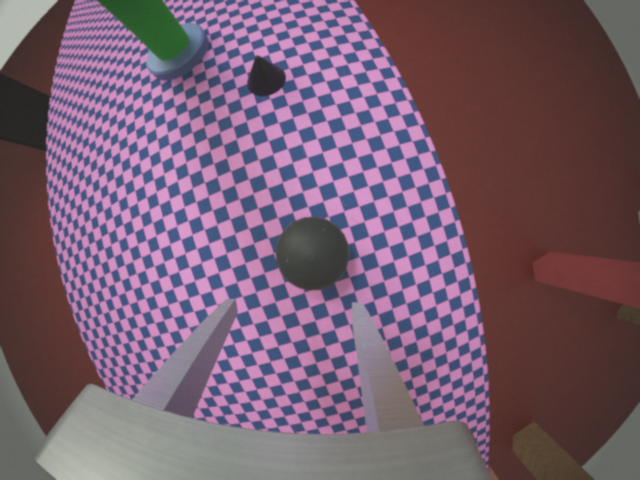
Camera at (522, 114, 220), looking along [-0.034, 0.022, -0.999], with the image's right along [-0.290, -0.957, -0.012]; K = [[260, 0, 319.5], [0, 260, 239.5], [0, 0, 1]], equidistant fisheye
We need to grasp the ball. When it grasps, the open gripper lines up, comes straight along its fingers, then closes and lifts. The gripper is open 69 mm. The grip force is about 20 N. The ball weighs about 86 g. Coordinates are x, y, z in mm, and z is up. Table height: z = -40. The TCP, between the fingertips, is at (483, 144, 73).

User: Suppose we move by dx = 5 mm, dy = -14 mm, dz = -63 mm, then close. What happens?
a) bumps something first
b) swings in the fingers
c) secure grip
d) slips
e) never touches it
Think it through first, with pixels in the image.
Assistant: Open fingertips: (274, 274) and (358, 275)
Their height above the table: 50 mm
Way in: clear.
The fingers overlap it by 11 mm from their tips.
They meet a corner or a slope.
That's too steep for friction to hold.
Answer: d
